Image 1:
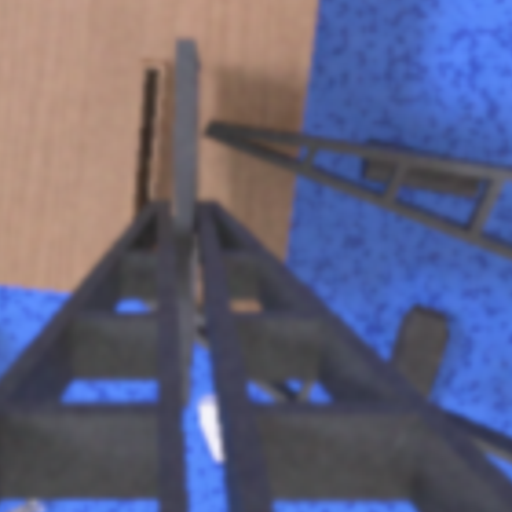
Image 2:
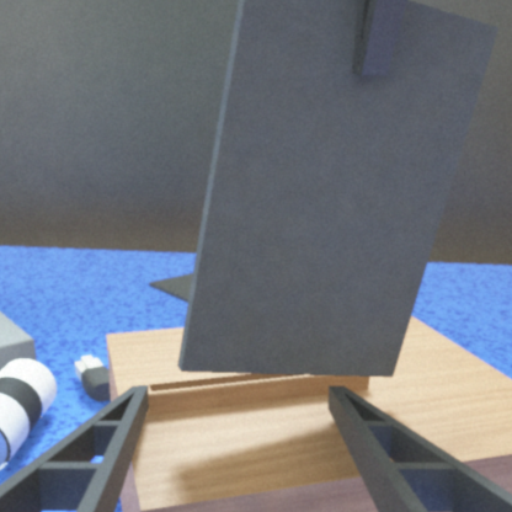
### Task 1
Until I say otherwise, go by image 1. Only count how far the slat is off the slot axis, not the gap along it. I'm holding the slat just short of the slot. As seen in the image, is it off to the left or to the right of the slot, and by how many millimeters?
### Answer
To the right, 12.6 mm

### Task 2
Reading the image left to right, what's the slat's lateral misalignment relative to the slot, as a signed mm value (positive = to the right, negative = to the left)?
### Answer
+12.6 mm

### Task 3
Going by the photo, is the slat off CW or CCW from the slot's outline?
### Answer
It's off 5° CCW.

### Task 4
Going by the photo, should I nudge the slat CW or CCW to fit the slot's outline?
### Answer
Nudge it 5° CW.

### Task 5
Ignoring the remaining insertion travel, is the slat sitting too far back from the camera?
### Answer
No.

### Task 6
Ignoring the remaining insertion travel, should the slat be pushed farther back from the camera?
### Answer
Yes.

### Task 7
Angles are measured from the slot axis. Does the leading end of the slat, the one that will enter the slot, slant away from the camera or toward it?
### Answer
away

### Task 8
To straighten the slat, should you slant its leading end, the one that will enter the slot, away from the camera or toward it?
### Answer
toward

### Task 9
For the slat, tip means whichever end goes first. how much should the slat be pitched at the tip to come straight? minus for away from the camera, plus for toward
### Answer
+10°
